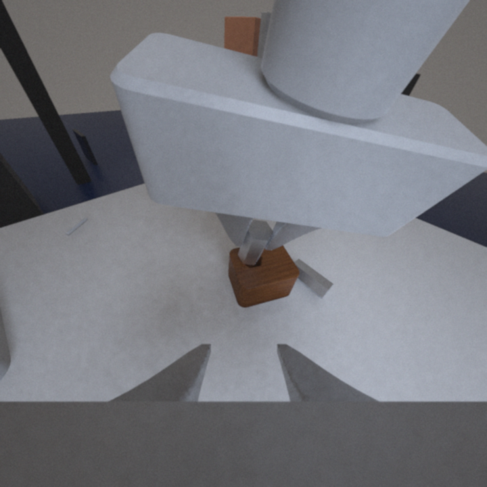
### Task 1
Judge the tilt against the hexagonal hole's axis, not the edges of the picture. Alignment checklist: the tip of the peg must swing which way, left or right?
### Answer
right
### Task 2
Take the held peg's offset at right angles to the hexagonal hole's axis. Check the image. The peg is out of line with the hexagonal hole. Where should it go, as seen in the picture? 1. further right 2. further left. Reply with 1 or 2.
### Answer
1
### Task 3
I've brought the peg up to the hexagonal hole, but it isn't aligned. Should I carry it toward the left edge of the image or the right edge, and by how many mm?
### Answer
The right edge, 4 mm
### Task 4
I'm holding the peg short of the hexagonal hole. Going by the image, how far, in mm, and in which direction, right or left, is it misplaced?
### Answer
4 mm, left
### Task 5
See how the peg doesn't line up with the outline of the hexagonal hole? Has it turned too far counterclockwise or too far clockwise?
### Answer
clockwise
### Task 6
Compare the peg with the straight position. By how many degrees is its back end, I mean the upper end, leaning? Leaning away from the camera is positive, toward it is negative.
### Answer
-13°
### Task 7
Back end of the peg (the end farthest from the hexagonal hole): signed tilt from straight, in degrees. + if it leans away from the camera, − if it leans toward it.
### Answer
-13°
